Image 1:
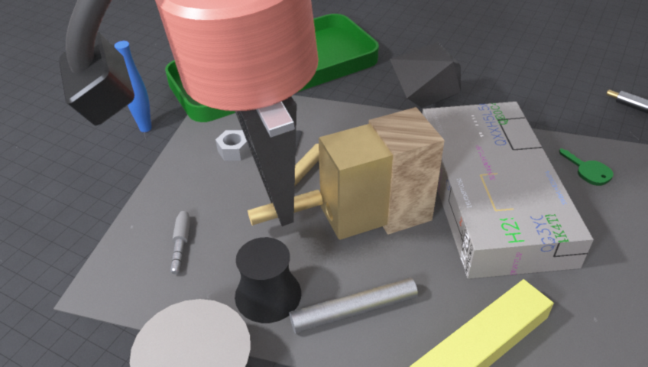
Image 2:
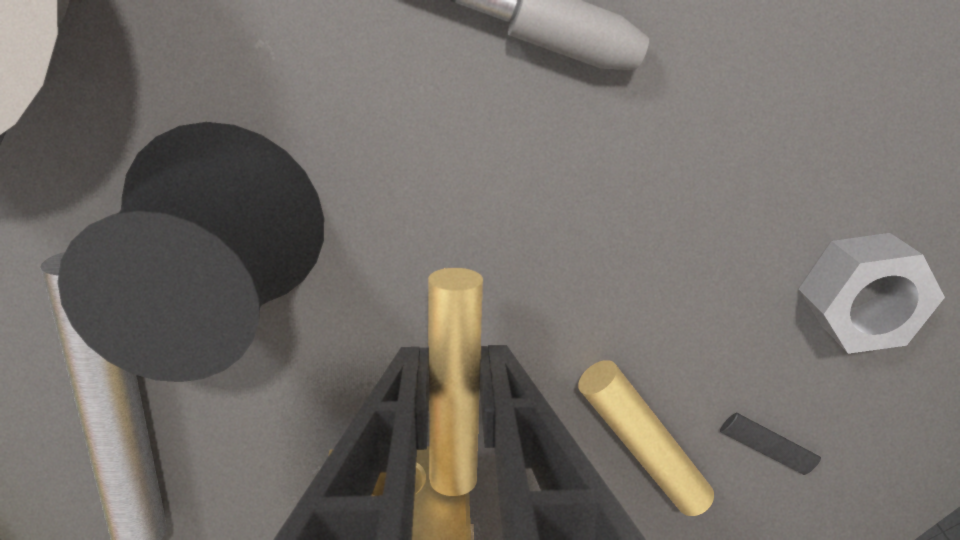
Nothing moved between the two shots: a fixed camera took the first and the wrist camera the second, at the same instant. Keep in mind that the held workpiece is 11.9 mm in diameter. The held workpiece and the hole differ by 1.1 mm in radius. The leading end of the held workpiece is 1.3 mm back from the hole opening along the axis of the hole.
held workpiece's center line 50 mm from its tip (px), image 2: (455, 302)
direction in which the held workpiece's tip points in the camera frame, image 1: [0.94, -0.28, 0.20]
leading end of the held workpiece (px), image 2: (453, 479)
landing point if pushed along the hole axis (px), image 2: (453, 483)
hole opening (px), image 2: (395, 478)

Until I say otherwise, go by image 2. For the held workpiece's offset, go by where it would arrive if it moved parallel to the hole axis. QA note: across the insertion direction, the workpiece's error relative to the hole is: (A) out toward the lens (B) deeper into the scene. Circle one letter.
A

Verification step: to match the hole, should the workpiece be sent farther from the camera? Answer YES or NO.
YES
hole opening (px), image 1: (328, 211)

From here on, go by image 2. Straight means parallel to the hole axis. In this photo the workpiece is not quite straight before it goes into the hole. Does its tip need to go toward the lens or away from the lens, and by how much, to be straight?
Away from the lens, 2°

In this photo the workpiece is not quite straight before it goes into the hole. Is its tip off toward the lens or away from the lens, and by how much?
Toward the lens, 2°
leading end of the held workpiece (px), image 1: (320, 196)
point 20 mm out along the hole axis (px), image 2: (391, 415)
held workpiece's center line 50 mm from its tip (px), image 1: (257, 215)
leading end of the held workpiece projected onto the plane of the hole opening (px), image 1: (321, 196)

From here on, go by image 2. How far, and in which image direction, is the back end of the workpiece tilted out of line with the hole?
2° to the right
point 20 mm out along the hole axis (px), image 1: (303, 218)
